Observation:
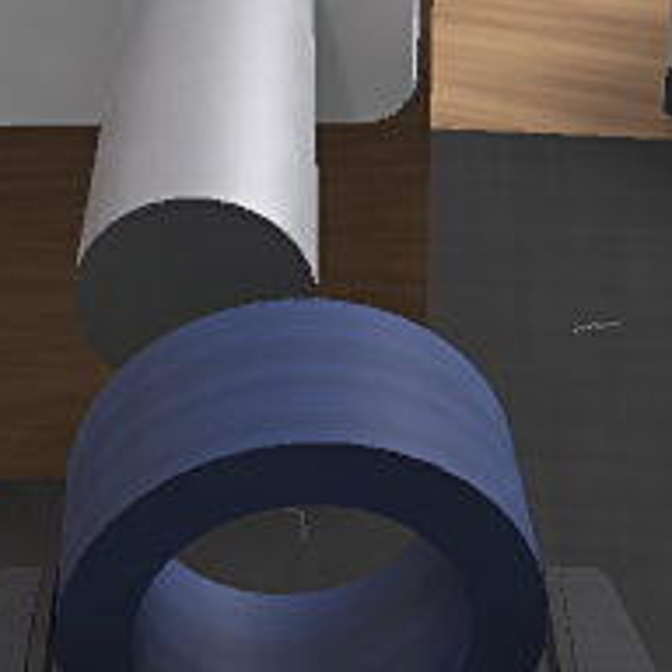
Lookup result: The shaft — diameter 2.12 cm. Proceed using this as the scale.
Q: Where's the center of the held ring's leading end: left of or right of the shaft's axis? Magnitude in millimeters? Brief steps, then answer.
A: Leading end at (291, 478), shaft at (194, 299)
Gap along the axis ≈ 26.0 mm
Pushed straight on, it lands at (292, 237)
Its miss has a component of 94.9 px right
Scale that way ≈ 11.68 px/mm
Offset = 94.9 / 11.68 = 8.1 mm
Answer: Right, 8.1 mm
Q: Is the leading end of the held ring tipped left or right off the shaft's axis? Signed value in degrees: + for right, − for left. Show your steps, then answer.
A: Leading end at (291, 478)
10 mm back along its center line: (300, 598)
If it were straight, that would be at (290, 598)
The difference has a component of 9.8 px right
At about 15.27 px/mm, that's 9.8 / 15.27 = 0.6 mm
Its tail end leans asin(0.6 / 10) = 3° that way, so its leading end points left
Answer: -3
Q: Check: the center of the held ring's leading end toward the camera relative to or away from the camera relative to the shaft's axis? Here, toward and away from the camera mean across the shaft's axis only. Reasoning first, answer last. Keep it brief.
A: Leading end at (291, 478), shaft at (194, 299)
Gap along the axis ≈ 26.0 mm
Pushed straight on, it lands at (292, 237)
Its miss has a component of 65.7 px toward the camera
Scale that way ≈ 9.58 px/mm
Offset = 65.7 / 9.58 = 6.9 mm
Answer: Toward
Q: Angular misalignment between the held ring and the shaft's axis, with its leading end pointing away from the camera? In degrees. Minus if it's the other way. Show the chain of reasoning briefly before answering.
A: Leading end at (291, 478)
10 mm back along its center line: (300, 598)
If it were straight, that would be at (290, 598)
The difference has a component of 0.7 px toward the camera
At about 11.56 px/mm, that's 0.7 / 11.56 = 0.1 mm
Its tail end leans asin(0.1 / 10) = 1° that way, so its leading end points away from the camera
Answer: 1
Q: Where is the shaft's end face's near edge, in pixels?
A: (198, 197)
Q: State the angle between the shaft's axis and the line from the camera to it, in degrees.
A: 40°
